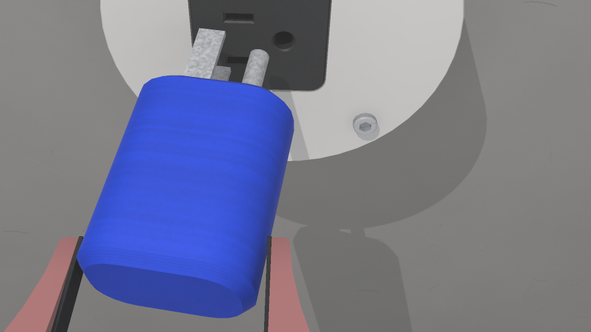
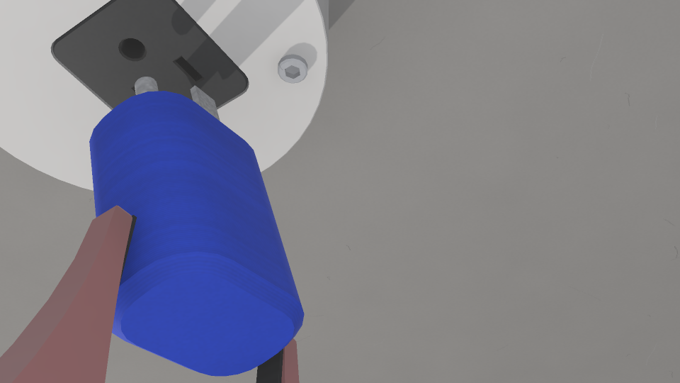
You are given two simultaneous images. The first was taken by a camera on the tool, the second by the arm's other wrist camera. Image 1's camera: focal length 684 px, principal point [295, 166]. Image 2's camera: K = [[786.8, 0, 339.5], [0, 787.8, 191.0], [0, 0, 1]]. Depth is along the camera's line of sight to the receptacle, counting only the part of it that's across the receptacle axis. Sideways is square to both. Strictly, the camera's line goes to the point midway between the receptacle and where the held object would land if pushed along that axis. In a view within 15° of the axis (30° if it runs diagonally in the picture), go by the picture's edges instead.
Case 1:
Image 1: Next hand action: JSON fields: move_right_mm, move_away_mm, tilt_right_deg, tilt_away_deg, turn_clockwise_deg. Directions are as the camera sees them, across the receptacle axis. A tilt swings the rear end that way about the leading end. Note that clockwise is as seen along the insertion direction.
{"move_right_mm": 5.6, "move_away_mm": -0.4, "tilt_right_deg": 8, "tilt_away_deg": -13, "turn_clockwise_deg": 2}
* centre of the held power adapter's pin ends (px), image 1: [236, 51]
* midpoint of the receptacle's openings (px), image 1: [260, 40]
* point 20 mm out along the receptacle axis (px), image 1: [256, 90]
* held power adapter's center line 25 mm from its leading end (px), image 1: [212, 133]
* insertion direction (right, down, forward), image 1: [0.00, -0.70, 0.72]
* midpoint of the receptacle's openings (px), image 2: [151, 68]
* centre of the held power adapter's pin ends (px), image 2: [165, 98]
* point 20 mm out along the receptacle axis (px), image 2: [135, 125]
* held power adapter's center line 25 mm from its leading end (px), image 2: [180, 174]
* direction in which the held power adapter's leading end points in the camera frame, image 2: [-0.27, -0.68, 0.68]
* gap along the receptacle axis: 5.1 mm
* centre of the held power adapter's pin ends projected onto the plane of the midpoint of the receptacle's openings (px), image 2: [168, 84]
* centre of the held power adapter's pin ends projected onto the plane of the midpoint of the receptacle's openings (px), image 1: [237, 39]
